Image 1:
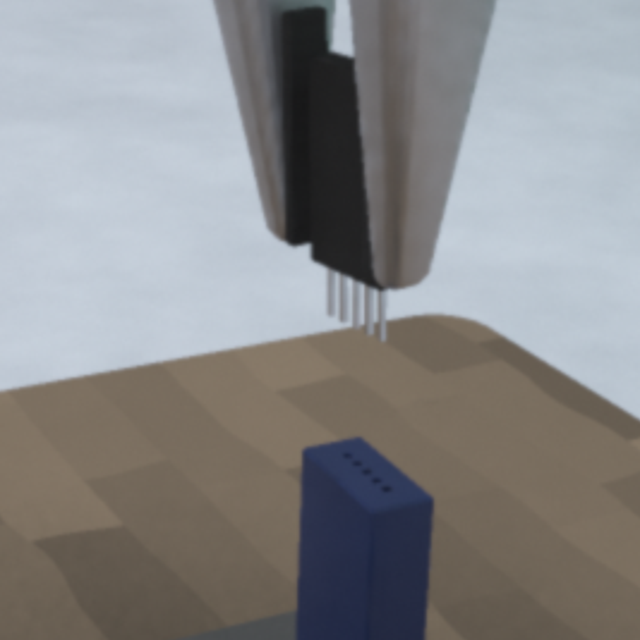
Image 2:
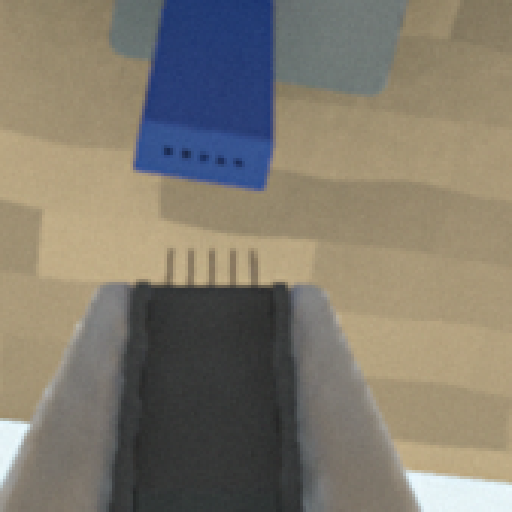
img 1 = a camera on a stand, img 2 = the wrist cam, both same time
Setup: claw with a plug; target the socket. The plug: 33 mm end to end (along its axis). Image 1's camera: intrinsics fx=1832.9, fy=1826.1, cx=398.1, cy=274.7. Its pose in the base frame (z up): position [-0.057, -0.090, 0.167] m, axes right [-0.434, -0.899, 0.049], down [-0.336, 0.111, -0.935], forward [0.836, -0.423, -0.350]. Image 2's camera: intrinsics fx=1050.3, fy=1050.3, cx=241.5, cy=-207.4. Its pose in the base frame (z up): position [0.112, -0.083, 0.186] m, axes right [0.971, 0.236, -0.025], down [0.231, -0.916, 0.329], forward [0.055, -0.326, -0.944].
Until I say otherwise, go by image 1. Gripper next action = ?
Tilt the plug's rear end 3° to the right, pivoting on its tip. Turn it 9° clockwise, as seen from its rear end. Move the plug 2.1 mm to the right and 1.2 mm toward the viewer. Then guide it straight in.

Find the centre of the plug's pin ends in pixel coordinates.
(356, 327)

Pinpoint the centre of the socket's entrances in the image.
(366, 471)

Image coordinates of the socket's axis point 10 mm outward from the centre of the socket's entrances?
(370, 398)

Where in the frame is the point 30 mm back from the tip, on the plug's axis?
(355, 87)

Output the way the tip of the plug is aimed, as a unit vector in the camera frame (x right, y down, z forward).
[0.00, 0.94, 0.34]

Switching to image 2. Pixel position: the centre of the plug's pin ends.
(212, 252)

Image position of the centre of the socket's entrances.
(203, 157)

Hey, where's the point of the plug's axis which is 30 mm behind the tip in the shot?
(207, 476)

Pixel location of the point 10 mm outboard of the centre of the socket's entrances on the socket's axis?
(198, 207)

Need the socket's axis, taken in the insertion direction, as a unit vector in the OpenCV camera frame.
[0.02, -0.33, 0.94]

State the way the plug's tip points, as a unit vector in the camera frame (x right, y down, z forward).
[-0.01, -0.30, 0.95]

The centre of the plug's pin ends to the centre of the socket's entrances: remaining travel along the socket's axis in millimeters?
18.8 mm

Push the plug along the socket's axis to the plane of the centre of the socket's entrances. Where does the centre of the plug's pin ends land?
(219, 152)

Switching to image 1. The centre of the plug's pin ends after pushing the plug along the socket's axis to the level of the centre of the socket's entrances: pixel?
(350, 466)

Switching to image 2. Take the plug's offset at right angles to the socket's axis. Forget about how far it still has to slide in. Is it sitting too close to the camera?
Yes

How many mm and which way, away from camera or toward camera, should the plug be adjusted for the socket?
1.0 mm away from the camera.
